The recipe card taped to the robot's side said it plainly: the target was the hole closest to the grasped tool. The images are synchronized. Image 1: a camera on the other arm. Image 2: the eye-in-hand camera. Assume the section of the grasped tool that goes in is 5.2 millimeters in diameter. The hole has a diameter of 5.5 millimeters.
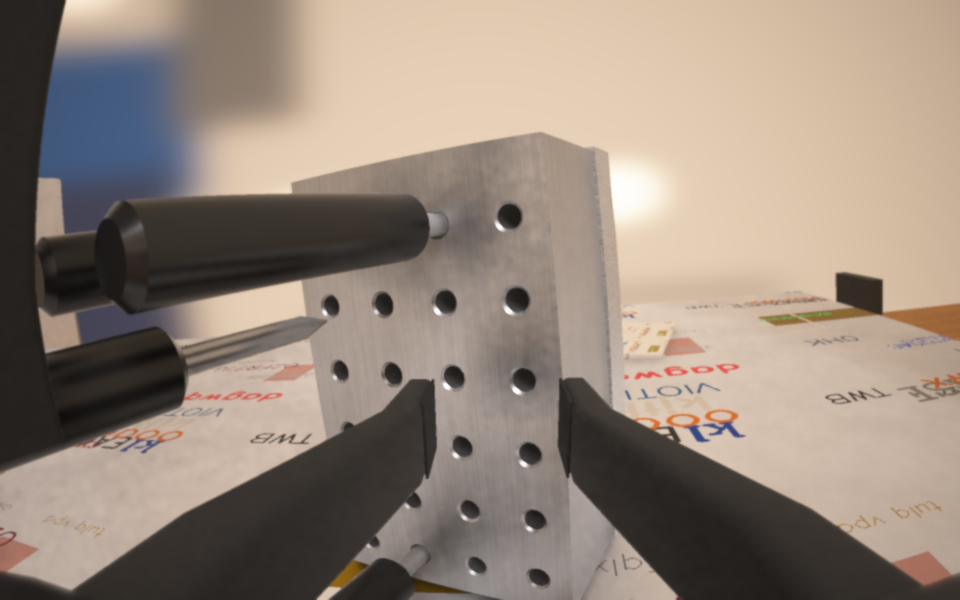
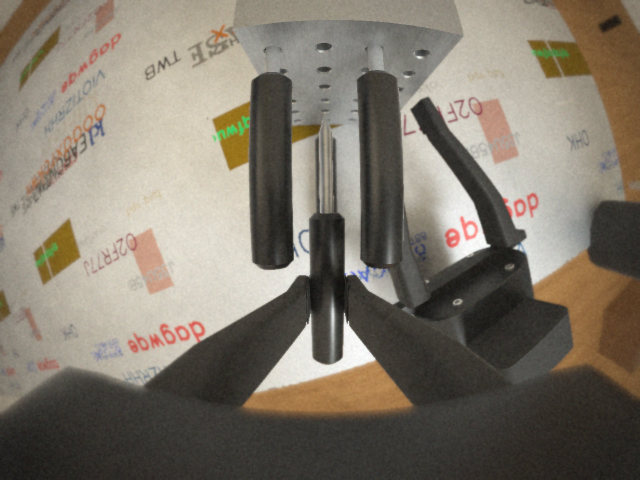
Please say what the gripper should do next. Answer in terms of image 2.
It's lined up and straight, so push it straight in.

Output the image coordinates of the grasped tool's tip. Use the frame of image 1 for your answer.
(326, 320)

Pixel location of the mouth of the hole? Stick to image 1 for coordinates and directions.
(382, 304)

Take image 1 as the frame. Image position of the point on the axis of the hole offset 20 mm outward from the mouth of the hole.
(327, 320)

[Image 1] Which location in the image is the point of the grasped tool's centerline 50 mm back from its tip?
(115, 382)

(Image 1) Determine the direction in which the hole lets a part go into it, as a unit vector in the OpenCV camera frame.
[0.45, -0.17, 0.88]

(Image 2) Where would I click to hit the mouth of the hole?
(324, 70)

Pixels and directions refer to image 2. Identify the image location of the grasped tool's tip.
(325, 114)

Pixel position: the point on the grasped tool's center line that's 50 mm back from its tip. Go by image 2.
(327, 242)

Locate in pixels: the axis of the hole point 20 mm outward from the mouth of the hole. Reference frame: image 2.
(325, 114)

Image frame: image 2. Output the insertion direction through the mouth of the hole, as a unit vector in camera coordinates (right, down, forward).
[-0.01, -0.99, -0.14]

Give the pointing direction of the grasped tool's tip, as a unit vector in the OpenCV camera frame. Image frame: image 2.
[-0.01, -0.99, -0.14]

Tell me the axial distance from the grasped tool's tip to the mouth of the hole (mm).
20.3 mm

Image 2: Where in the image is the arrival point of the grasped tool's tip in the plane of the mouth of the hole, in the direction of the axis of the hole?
(324, 70)

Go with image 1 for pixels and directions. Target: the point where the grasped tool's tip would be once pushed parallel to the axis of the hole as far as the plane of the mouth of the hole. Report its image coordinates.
(382, 305)
